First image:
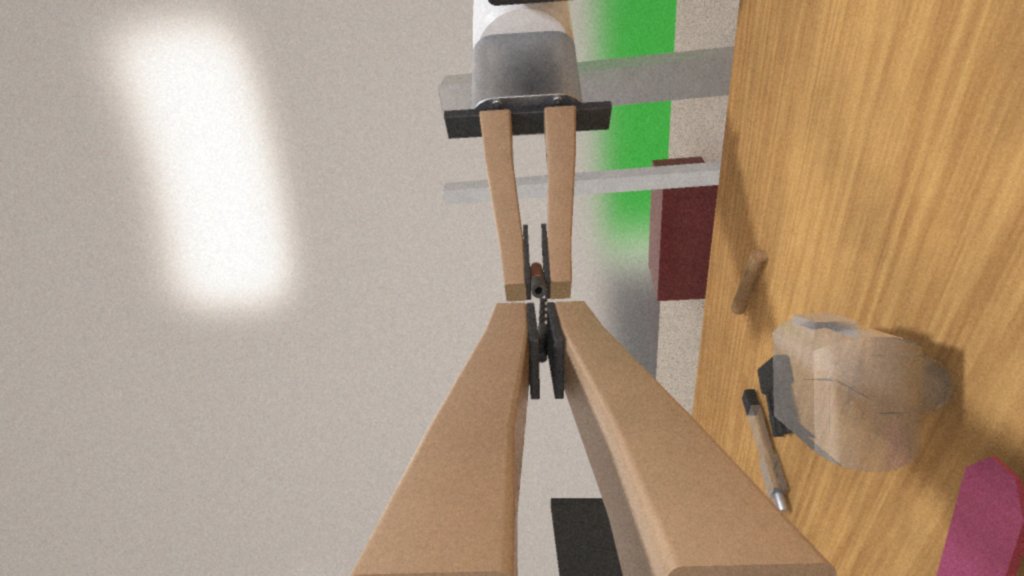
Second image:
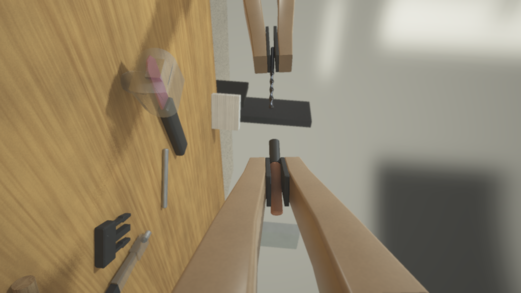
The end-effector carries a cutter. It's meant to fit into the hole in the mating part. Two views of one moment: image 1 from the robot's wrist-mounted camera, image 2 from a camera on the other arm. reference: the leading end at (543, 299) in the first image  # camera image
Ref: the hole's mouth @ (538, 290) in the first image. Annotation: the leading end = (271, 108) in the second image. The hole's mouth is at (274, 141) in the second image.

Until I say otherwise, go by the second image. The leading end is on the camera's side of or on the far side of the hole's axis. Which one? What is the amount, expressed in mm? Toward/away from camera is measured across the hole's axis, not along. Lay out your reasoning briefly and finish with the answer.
The second image: leading end at (271, 108), hole at (274, 141)
The first image: leading end at (543, 299), hole at (538, 290)
Let g be the gap along the axis, d the offset away from the second image's camera, and s the offset to the right in the second image
s ≈ -1.2 mm
In the second image it looks 22.4 mm out along the axis: 0.85 g - 0.53 d = 22.4
In the first image it looks 3.6 mm out along the axis: 0.26 g + 0.96 d - 0.11 s = 3.6
Solving: g = 24.5 mm, d = -3.0 mm
=> camera's side, 3.0 mm
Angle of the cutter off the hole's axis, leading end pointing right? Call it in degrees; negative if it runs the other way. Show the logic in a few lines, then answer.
Leading end at (271, 108)
50 mm back along its center line: (272, 56)
If it were straight, that would be at (269, 57)
The difference has a component of 3.1 px right
At about 1.31 px/mm, that's 3.1 / 1.31 = 2.4 mm
Its tail end leans asin(2.4 / 50) = 3° that way, so its leading end points left
=> -3
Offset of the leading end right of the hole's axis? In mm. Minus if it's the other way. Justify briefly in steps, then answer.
Leading end at (271, 108), hole at (274, 141)
Gap along the axis ≈ 24.5 mm
Pushed straight in, it lands at (272, 139)
Its miss has a component of 1.8 px left
Scale that way ≈ 1.59 px/mm
Offset = 1.8 / 1.59 = 1.1 mm
=> -1.1
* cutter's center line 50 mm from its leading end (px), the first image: (542, 345)
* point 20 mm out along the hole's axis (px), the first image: (540, 303)
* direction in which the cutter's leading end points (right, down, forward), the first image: [0.06, -0.26, 0.96]
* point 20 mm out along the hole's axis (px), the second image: (273, 116)
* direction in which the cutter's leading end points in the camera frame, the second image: [-0.04, 0.87, -0.50]
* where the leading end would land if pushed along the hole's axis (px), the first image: (541, 284)
